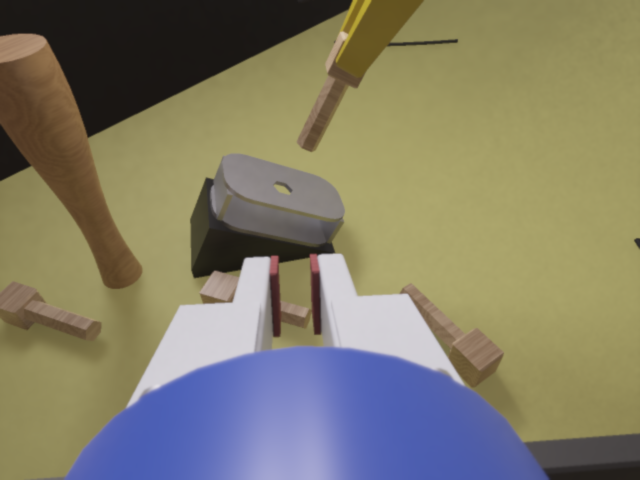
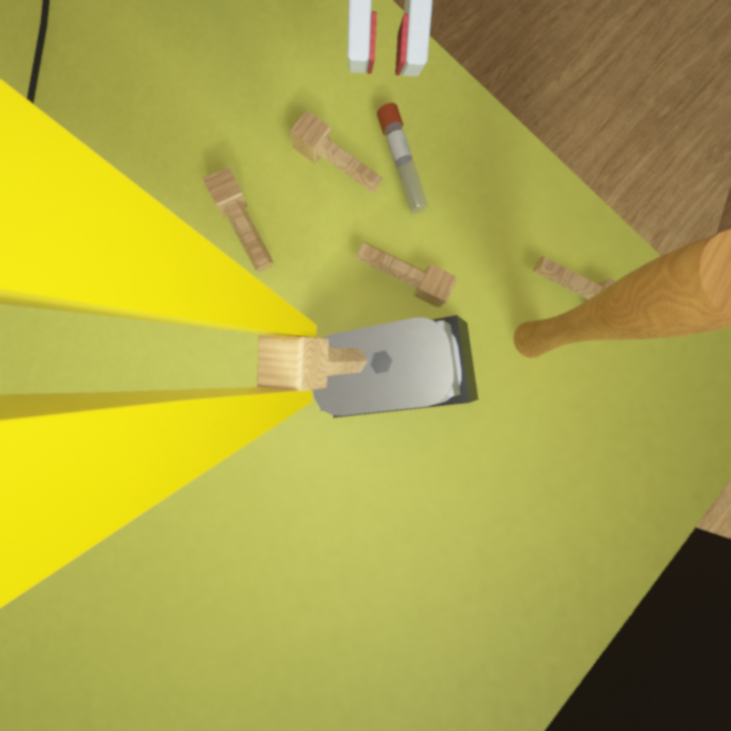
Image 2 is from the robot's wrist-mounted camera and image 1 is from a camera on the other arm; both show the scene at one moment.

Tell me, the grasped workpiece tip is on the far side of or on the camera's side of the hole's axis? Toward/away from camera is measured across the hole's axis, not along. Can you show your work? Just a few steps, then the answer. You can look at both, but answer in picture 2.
Picture 2: tip at [355, 360], hole at [380, 361]
Picture 1: tip at [306, 146], hole at [283, 187]
Let g be the gap along the axis, d the offset away from picture 2's camera, and s the offset downward in picture 2
s ≈ 0.3 mm
In picture 2 it looks 11.4 mm out along the axis: 0.35 g + 0.94 d = 11.4
In picture 1 it looks 26.1 mm out along the axis: 0.86 g + 0.1 d + 0.5 s = 26.1
Solving: g = 30.1 mm, d = 0.9 mm
Final answer: far side

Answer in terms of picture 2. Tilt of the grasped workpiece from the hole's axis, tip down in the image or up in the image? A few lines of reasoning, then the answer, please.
Tip at [355, 360]
50 mm back along its center line: [294, 362]
If it were straight, that would be at [294, 354]
The difference has a component of 7.3 px down in the image
At about 2.99 px/mm, that's 7.3 / 2.99 = 2.4 mm
Its back end leans asin(2.4 / 50) = 3° that way, so its tip points up in the image
Final answer: up

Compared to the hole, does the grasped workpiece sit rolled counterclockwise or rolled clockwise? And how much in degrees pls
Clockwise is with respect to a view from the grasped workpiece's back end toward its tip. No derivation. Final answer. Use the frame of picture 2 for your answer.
12° clockwise
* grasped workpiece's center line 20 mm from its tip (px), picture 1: [321, 114]
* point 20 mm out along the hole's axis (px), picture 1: [296, 160]
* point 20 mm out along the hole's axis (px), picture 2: [365, 360]
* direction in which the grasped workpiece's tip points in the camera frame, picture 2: [0.38, -0.02, 0.92]
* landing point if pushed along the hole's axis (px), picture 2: [378, 362]
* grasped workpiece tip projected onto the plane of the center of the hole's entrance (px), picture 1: [284, 188]

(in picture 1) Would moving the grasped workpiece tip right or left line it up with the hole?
left

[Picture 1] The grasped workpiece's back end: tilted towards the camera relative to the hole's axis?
no
